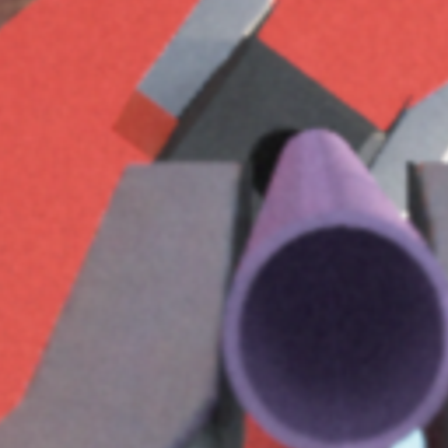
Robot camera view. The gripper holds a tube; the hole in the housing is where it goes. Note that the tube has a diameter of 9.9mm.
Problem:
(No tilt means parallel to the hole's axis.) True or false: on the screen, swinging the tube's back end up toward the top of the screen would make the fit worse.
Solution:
False
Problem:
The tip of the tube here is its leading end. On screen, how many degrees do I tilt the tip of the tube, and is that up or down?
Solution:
2.2°, down
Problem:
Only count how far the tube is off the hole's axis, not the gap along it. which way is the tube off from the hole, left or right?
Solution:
right
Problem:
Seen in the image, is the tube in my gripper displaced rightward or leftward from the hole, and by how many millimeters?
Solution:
Rightward, 4.4 mm
